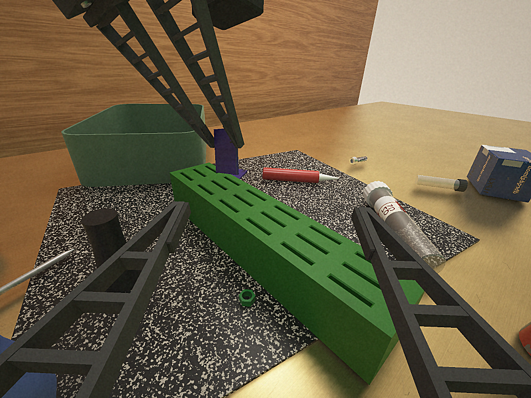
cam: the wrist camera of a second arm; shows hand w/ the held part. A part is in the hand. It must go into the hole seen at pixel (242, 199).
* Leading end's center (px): [226, 173]

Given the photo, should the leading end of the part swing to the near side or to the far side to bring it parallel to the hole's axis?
Far side

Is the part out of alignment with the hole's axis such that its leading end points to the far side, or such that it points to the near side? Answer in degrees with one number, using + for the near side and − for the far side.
17
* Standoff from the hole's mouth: 27.5 mm

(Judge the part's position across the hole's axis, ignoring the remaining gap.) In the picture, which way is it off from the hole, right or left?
left

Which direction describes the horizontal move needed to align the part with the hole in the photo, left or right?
Right

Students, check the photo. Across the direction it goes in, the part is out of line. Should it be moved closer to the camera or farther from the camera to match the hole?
Farther
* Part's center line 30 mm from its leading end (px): [225, 131]
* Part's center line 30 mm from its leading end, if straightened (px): [224, 132]
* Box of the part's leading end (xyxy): [215, 172, 238, 175]
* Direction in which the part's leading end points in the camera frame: [0.01, 0.97, 0.23]
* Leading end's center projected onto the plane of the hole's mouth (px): [228, 205]
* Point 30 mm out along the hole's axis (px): [242, 165]
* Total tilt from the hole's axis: 17°
